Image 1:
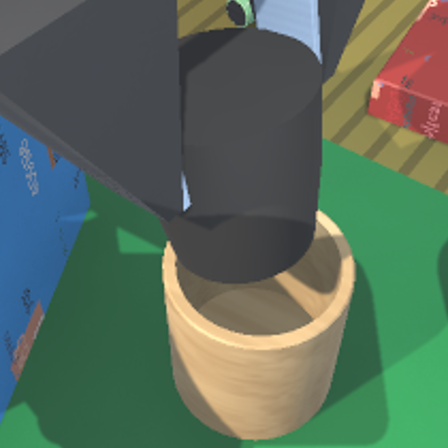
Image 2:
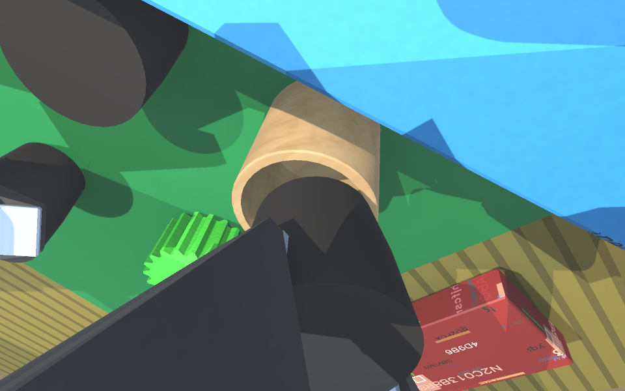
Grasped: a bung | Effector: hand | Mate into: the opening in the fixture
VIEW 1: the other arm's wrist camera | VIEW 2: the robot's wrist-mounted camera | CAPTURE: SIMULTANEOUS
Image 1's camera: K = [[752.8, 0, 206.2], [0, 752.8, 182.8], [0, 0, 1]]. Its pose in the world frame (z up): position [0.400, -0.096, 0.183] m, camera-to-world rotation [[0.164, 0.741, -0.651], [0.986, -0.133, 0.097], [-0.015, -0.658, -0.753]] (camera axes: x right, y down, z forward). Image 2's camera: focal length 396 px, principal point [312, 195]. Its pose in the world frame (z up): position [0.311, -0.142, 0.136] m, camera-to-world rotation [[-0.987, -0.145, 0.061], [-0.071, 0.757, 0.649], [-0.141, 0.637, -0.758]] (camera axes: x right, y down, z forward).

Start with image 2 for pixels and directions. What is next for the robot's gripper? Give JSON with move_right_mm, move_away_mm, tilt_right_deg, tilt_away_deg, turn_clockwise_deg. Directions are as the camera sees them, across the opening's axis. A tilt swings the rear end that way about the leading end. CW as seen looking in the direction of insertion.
{"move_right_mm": -3.1, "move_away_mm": 2.8, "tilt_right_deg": -9, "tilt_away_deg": 7, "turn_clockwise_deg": 0}
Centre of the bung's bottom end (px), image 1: [242, 229]
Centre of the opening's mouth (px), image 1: [258, 262]
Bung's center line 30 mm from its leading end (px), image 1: [219, 96]
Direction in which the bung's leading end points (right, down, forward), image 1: [0.15, 0.75, 0.64]
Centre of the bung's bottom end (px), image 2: [314, 226]
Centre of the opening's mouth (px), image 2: [303, 213]
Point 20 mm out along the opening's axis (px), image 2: [288, 277]
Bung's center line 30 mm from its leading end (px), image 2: [320, 338]
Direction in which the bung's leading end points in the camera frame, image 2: [-0.03, -0.56, 0.83]
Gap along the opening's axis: 7 mm
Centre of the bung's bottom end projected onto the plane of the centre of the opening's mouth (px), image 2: [317, 207]
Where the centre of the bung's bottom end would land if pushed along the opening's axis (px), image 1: [241, 250]
